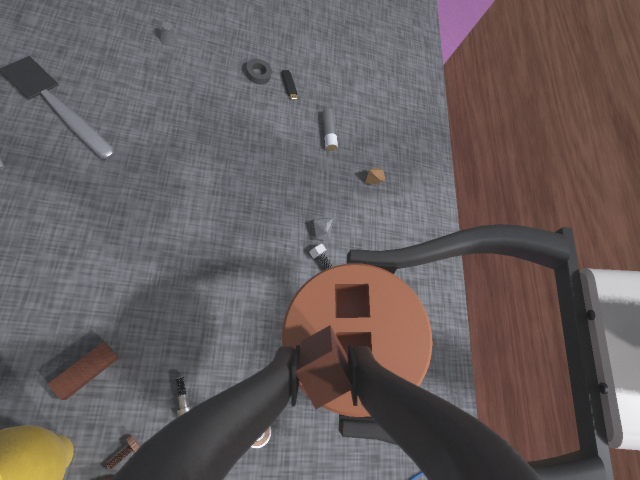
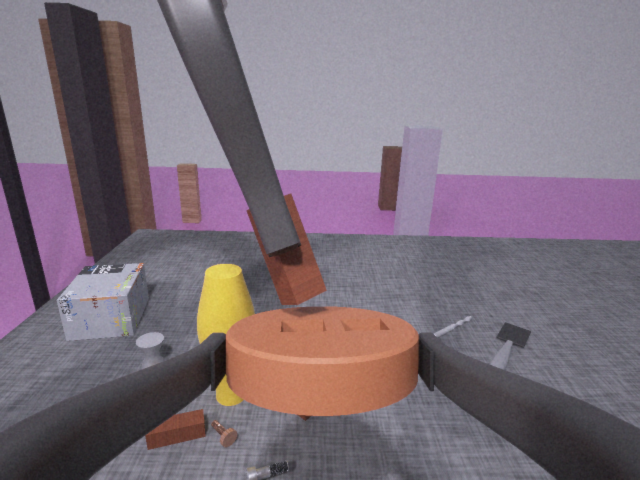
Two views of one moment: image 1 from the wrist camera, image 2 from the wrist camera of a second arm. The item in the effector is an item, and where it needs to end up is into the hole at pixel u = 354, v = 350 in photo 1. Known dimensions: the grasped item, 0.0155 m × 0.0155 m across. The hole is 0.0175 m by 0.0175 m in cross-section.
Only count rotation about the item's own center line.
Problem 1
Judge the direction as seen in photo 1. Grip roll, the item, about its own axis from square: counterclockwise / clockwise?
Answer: Counterclockwise

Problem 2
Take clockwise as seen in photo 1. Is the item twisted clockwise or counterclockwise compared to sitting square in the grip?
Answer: Counterclockwise

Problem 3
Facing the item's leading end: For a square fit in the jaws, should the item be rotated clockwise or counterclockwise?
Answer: Counterclockwise

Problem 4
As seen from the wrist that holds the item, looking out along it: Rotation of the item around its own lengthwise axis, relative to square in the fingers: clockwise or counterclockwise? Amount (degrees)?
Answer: 29° counterclockwise
